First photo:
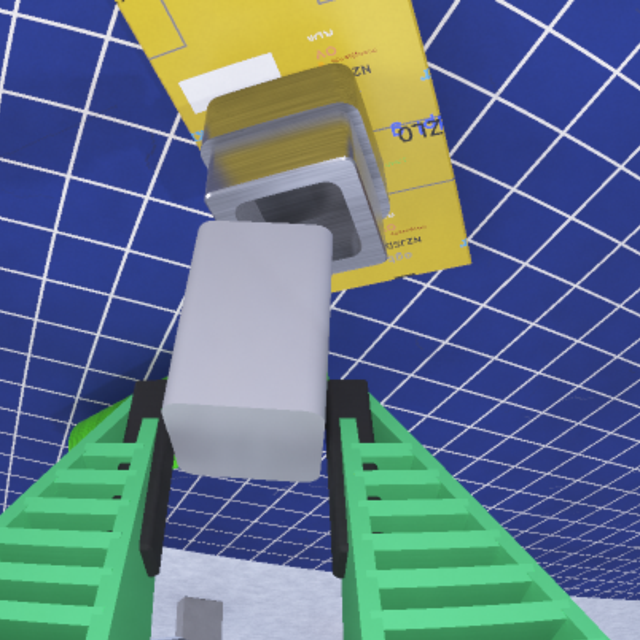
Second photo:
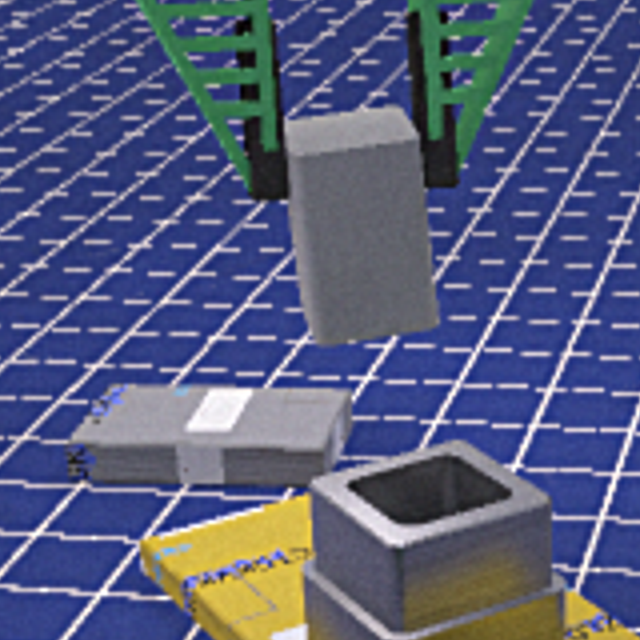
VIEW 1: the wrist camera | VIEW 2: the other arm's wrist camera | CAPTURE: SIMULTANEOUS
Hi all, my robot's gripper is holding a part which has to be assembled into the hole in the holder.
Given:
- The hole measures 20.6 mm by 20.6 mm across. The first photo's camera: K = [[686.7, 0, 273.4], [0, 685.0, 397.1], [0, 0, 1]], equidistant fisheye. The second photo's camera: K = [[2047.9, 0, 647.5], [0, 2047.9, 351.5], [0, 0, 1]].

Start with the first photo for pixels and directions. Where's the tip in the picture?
(266, 268)
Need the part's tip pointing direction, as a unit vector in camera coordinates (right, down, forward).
[0.08, -0.85, 0.52]
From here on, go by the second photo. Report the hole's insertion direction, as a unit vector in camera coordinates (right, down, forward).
[0.00, 0.93, 0.37]
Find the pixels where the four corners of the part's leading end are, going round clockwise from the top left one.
(299, 304), (419, 285), (442, 327), (316, 348)
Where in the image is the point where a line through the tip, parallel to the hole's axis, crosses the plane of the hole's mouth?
(376, 455)
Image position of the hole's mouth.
(429, 489)
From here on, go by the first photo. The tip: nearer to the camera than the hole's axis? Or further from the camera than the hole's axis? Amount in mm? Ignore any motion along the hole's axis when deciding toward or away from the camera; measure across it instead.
15.0 mm nearer
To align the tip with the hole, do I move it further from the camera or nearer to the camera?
further
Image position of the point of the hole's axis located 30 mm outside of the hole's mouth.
(302, 356)
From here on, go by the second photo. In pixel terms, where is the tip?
(369, 315)
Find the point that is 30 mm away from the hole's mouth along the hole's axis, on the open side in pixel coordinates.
(421, 309)
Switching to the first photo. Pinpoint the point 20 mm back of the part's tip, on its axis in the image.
(253, 377)
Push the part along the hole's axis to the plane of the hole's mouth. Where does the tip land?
(268, 169)
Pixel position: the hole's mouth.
(300, 230)
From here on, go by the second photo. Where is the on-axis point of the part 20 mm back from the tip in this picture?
(354, 195)
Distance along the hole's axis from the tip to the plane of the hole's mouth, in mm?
24.2 mm
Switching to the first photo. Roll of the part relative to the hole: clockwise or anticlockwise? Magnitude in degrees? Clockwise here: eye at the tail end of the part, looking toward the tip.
19° clockwise
